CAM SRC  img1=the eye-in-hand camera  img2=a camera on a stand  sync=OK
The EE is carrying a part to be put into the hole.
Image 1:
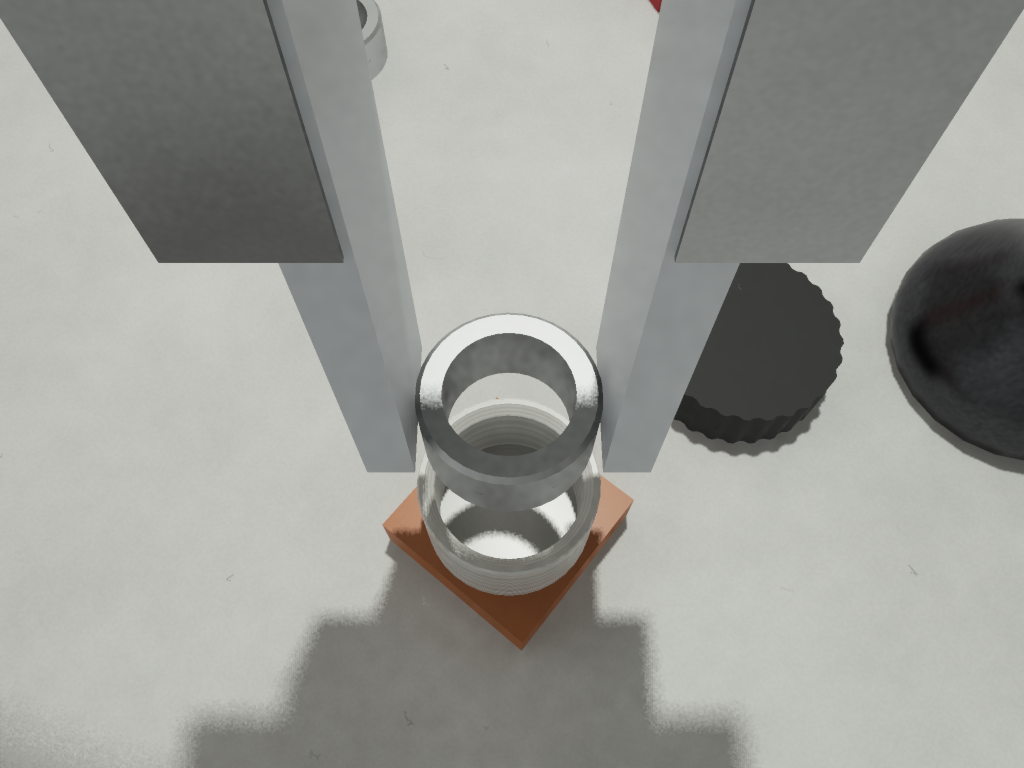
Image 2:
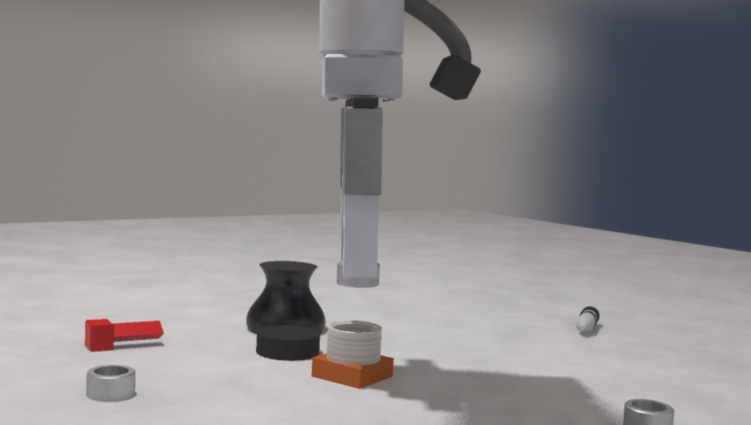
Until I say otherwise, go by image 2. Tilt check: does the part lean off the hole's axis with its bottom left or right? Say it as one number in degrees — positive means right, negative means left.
+0.3
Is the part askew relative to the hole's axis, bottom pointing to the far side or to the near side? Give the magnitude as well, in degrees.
0.1 degrees to the near side
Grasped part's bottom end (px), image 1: [508, 428]
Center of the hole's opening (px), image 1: [508, 481]
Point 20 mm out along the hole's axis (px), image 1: [508, 447]
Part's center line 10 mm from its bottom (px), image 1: [509, 404]
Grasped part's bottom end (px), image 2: [357, 283]
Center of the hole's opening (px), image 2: [355, 326]
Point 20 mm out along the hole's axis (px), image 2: [356, 298]
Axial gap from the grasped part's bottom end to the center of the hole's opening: 30.3 mm
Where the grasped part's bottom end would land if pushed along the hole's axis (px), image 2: [355, 326]
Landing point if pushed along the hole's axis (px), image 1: [508, 482]
